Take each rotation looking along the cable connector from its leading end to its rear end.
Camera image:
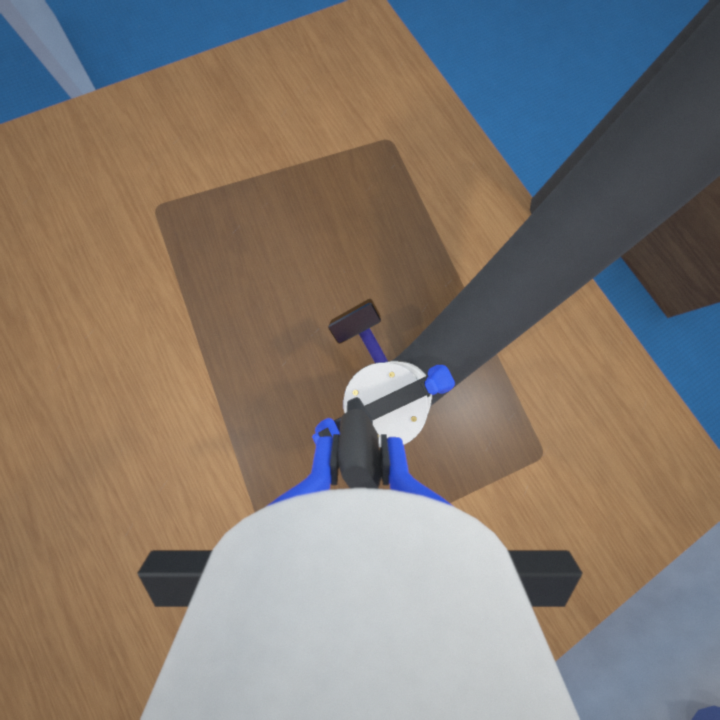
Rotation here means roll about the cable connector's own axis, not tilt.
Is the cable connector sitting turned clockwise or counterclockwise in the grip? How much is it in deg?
Clockwise, 27°
